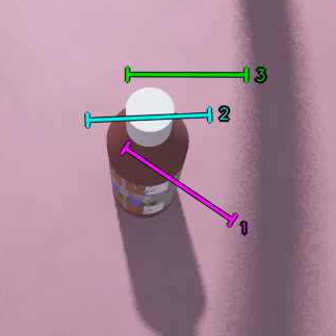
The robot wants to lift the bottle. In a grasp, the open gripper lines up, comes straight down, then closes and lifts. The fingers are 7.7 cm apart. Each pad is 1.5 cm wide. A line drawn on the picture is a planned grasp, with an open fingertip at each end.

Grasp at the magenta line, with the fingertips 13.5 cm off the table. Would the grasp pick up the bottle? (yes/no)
no
